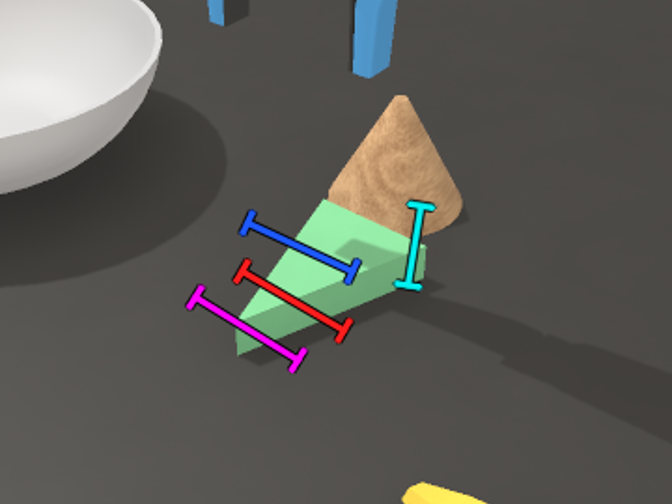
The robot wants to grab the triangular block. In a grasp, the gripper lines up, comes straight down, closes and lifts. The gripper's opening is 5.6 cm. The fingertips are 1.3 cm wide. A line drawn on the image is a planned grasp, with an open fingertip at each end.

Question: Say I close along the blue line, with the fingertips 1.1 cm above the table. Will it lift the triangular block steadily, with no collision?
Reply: No
